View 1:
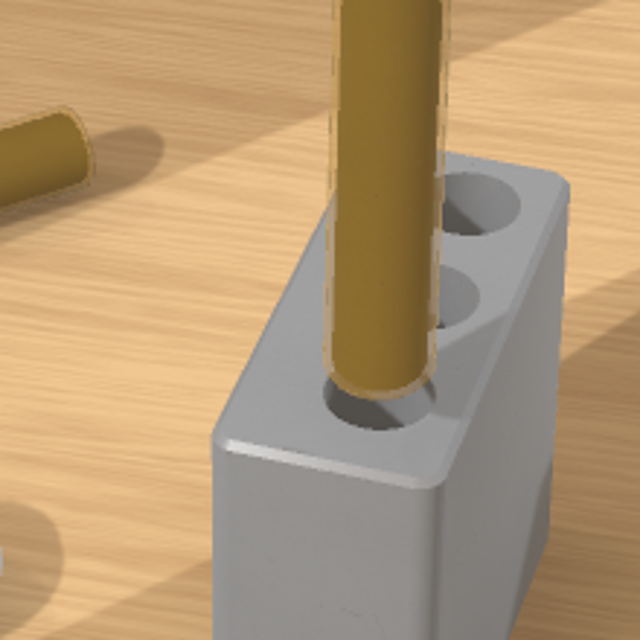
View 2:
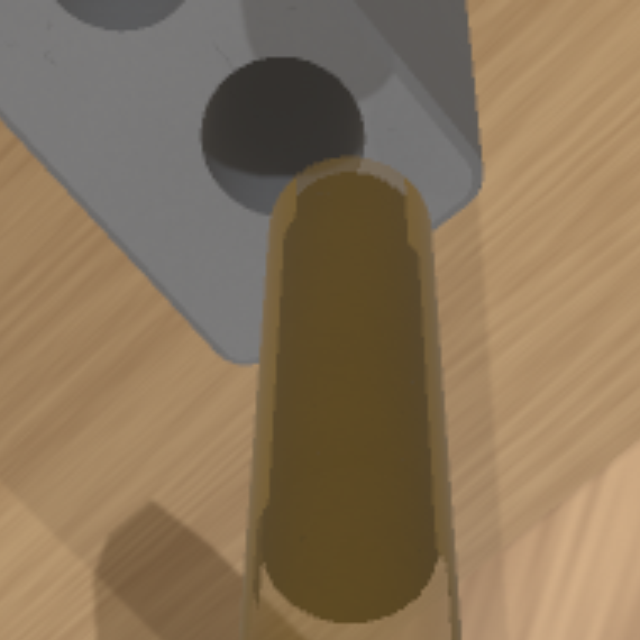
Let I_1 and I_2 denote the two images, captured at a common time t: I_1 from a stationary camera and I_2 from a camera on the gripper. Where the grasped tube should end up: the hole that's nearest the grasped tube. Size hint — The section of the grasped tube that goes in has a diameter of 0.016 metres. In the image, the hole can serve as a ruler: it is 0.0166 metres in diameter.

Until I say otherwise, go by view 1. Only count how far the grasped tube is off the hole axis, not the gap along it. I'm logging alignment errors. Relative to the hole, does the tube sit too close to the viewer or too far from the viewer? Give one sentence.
It sits too close to the viewer.
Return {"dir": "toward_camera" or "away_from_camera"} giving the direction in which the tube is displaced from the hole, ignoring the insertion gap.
{"dir": "toward_camera"}
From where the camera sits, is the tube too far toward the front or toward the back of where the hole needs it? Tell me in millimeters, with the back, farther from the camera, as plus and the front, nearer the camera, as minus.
-8.6 mm
